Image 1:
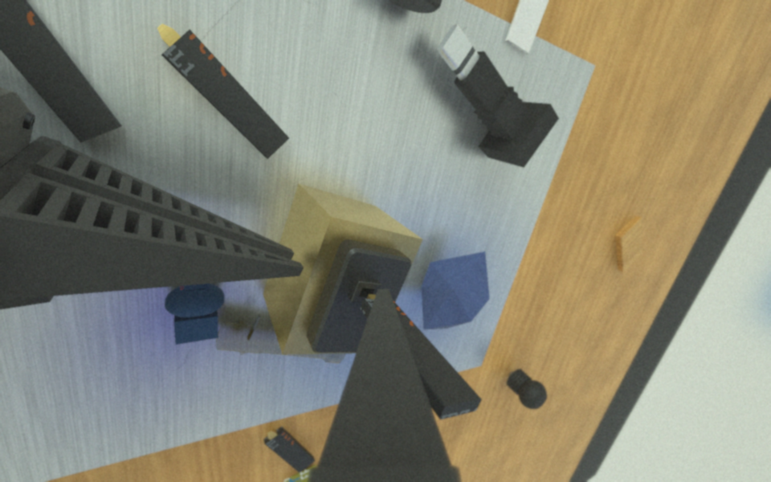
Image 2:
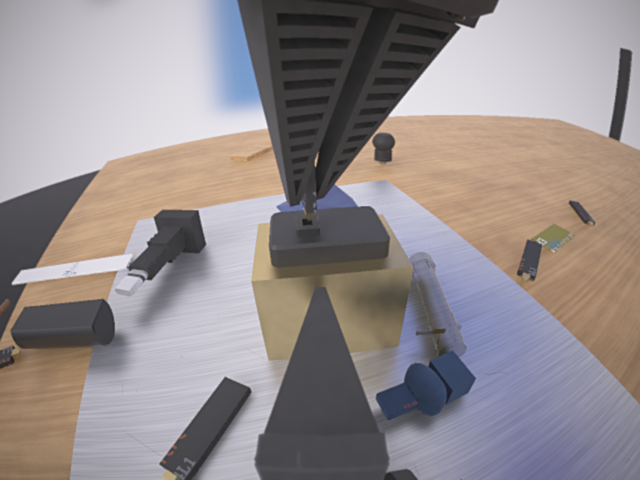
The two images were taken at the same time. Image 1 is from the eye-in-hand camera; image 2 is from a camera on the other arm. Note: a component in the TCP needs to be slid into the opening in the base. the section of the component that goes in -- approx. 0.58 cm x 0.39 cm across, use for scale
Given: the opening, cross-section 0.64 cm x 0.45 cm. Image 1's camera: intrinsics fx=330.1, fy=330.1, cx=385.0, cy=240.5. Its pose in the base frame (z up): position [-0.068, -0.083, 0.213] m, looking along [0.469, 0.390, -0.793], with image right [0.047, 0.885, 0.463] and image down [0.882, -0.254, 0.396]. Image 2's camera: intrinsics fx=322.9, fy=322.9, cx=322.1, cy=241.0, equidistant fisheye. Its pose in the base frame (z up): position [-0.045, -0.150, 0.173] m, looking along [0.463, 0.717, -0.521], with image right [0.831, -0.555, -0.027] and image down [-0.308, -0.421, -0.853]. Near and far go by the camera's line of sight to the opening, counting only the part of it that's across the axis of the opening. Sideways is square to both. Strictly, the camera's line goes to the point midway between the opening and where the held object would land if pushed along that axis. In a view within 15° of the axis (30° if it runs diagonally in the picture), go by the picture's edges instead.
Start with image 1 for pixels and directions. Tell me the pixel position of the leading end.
(370, 295)

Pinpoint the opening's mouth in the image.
(366, 293)

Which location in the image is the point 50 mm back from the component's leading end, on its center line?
(438, 380)

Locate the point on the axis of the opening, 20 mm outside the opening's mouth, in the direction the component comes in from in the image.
(388, 320)

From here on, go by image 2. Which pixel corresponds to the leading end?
(309, 219)

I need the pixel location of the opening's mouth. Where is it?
(307, 221)

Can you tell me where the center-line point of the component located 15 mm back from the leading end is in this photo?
(307, 187)

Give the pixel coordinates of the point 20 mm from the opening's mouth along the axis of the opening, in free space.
(304, 179)

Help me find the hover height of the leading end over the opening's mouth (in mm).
0 mm

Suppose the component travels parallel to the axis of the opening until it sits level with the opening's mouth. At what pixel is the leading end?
(309, 219)

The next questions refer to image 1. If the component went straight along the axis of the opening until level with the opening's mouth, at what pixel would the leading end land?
(370, 295)

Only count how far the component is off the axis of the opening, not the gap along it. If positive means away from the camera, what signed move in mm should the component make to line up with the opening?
-2 mm

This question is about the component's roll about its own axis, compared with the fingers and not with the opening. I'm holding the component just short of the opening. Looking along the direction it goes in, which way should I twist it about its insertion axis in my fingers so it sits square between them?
Counterclockwise

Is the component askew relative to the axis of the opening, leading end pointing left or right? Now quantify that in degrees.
0°
